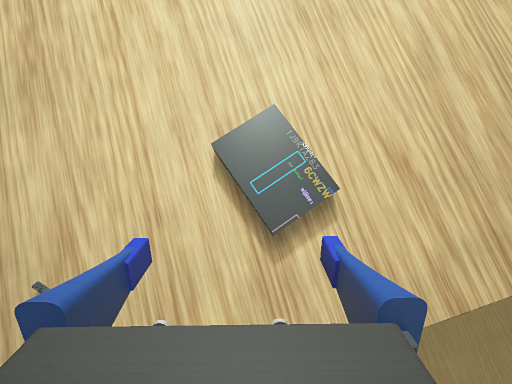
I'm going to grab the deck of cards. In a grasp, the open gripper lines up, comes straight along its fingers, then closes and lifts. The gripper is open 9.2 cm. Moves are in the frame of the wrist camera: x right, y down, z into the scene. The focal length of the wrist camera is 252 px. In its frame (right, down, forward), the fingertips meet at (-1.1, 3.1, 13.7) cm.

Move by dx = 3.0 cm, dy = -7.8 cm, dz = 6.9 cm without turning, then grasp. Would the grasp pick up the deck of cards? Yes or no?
No

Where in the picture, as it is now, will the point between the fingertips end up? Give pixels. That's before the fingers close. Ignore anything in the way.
(279, 134)

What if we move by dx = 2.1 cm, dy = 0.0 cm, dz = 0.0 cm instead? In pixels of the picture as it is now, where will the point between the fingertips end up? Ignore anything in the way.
(274, 249)

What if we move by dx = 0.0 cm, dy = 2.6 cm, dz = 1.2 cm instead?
(237, 289)
